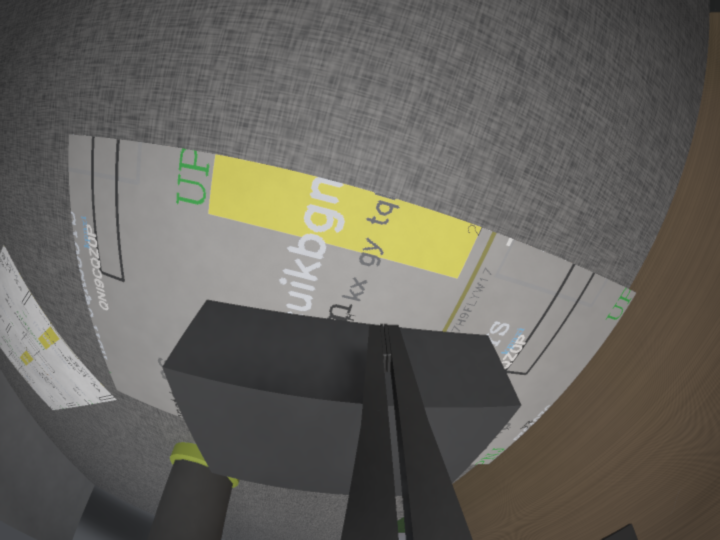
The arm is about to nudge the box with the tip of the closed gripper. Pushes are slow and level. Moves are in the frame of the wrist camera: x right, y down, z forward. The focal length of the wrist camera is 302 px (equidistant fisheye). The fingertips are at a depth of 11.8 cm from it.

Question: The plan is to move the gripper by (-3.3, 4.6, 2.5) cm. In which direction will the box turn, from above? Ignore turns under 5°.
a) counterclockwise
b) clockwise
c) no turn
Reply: a
